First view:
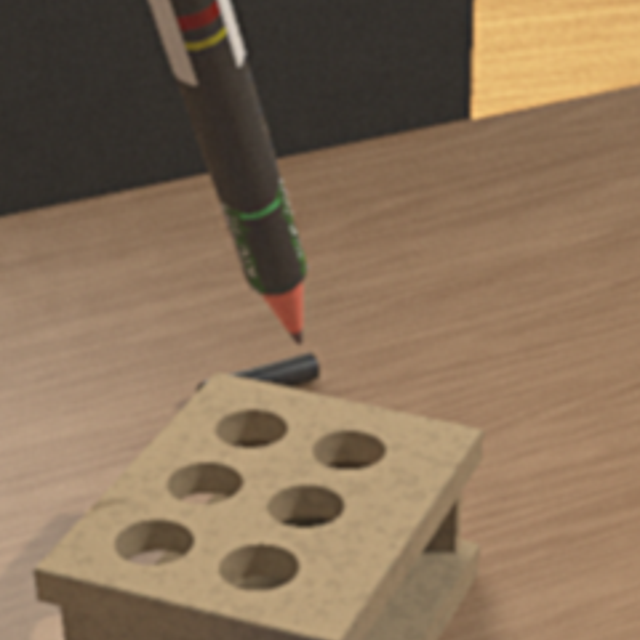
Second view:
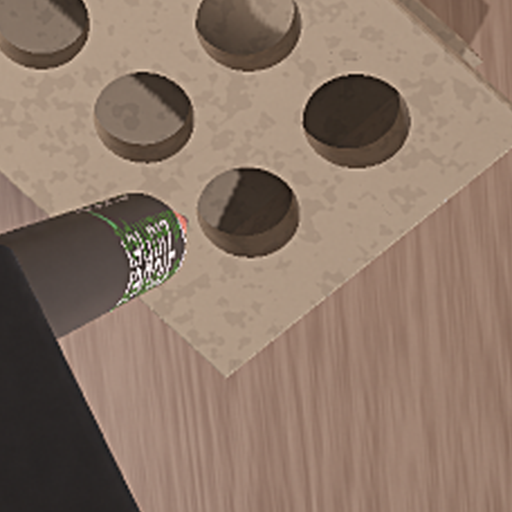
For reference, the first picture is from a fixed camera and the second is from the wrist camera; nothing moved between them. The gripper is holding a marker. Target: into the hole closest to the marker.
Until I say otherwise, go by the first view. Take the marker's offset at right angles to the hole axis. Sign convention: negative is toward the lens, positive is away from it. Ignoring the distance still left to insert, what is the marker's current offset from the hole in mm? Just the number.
3
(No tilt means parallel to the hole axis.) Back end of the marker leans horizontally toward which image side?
Left
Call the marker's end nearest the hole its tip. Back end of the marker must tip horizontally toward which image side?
Right
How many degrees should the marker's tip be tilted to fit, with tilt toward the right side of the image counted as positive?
-10°
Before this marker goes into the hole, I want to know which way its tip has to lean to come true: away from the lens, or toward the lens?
Toward the lens
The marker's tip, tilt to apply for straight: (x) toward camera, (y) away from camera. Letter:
x
